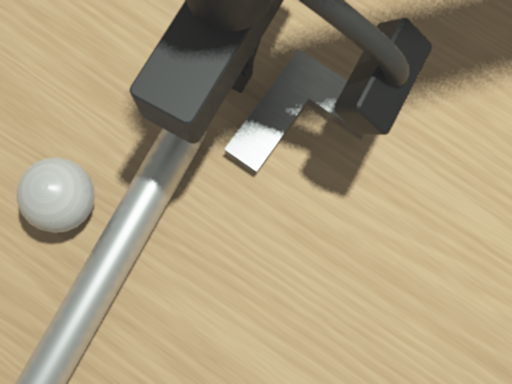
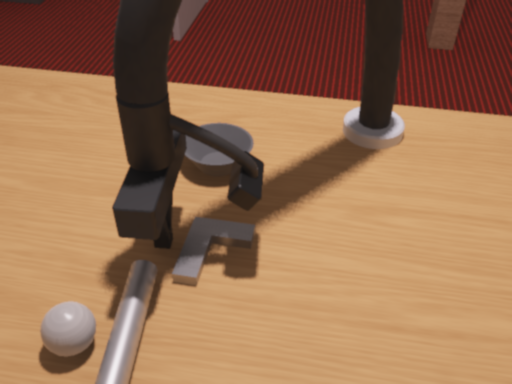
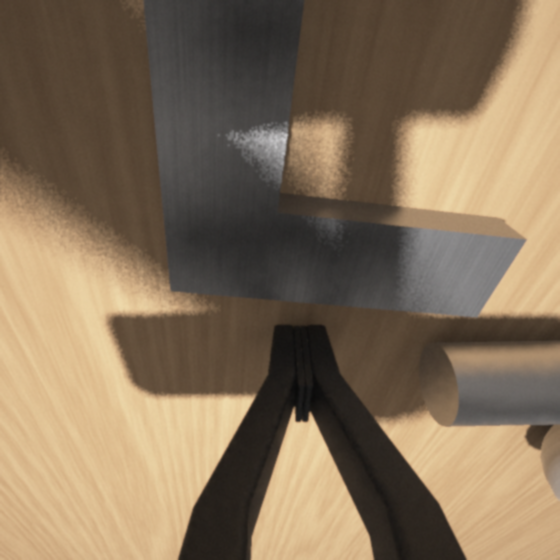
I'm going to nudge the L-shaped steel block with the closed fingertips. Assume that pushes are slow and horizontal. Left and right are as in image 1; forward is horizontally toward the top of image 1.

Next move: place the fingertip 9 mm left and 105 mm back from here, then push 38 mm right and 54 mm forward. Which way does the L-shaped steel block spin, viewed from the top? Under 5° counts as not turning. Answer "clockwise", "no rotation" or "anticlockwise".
no rotation
